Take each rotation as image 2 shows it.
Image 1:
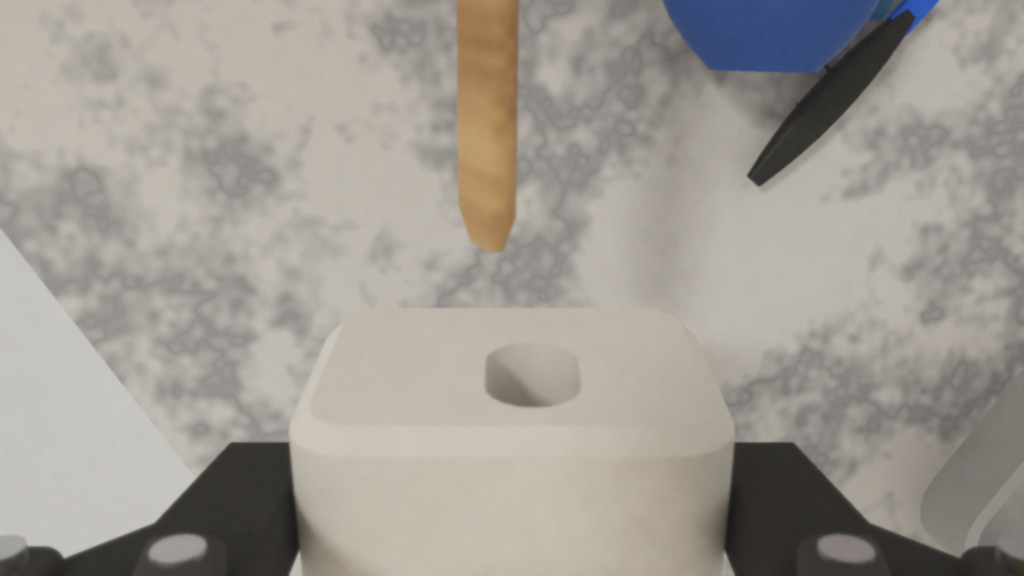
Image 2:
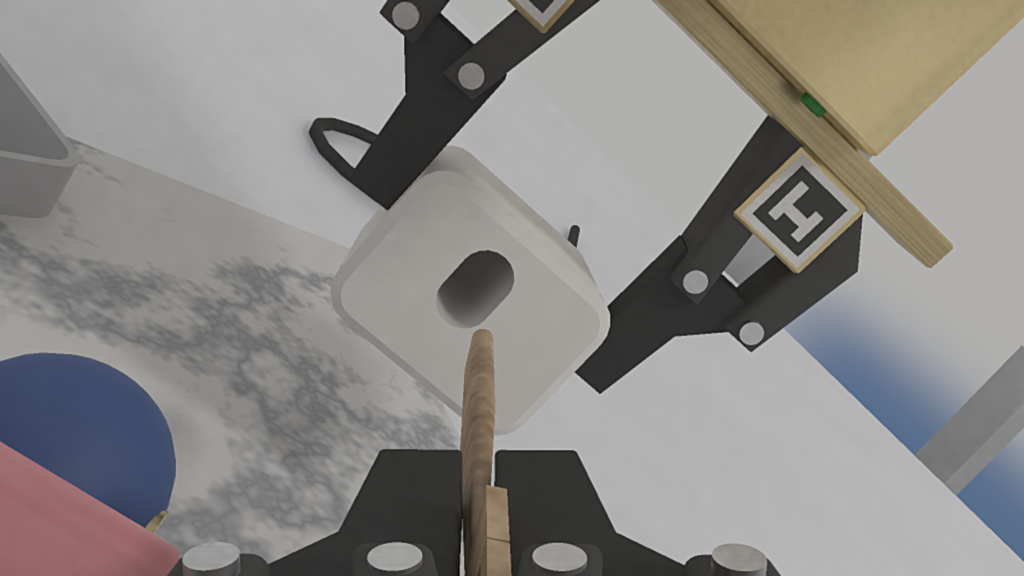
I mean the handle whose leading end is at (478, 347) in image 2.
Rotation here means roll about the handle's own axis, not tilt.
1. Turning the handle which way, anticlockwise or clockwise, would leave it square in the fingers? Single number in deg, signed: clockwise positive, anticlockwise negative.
-12
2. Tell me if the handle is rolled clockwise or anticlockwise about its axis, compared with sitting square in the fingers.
Clockwise
